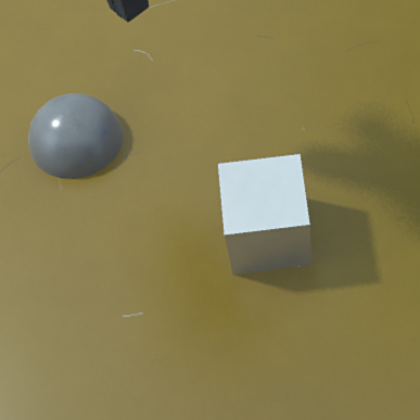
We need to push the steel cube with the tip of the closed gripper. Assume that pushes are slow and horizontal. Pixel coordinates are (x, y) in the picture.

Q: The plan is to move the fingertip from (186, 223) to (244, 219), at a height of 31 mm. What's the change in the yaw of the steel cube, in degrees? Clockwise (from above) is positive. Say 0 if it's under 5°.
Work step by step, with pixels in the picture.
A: In the picture, it goes mostly right.
The center of mass is at (265, 215). Projected to the push's height, it's at (264, 204).
The push's line passes below the center of mass.
Pushing right, below the center of mass, turns it counterclockwise.
Answer: -20
